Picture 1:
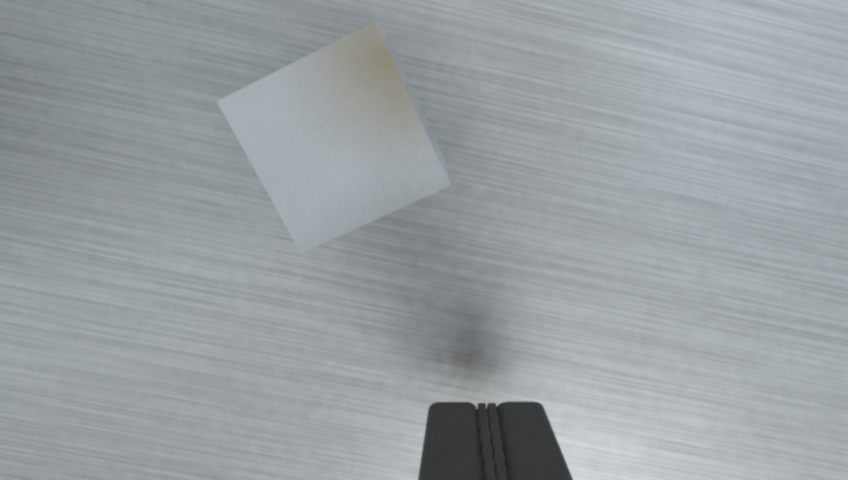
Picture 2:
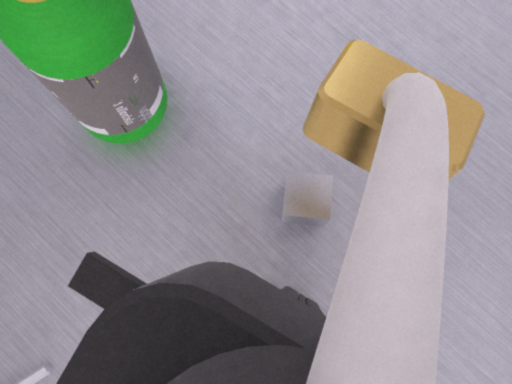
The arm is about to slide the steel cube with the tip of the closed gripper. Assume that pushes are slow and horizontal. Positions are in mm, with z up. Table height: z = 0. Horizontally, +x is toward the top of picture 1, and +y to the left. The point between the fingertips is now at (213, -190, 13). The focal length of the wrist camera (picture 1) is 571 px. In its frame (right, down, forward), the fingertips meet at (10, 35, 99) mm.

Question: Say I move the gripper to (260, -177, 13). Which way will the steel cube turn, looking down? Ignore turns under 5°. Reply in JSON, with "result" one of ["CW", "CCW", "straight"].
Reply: {"result": "CCW"}

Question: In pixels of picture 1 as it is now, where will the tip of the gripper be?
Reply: (411, 169)

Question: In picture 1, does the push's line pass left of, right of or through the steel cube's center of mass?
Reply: Right of it

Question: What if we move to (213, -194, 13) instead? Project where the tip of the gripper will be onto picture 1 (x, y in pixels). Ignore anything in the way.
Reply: (506, 440)
